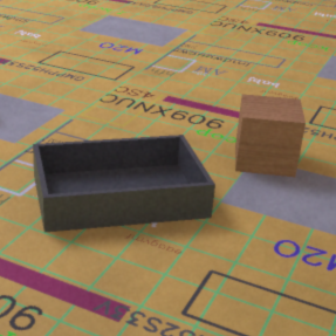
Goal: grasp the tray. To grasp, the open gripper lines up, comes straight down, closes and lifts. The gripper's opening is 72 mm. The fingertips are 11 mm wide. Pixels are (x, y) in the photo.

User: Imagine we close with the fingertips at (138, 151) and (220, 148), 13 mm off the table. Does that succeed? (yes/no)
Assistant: no
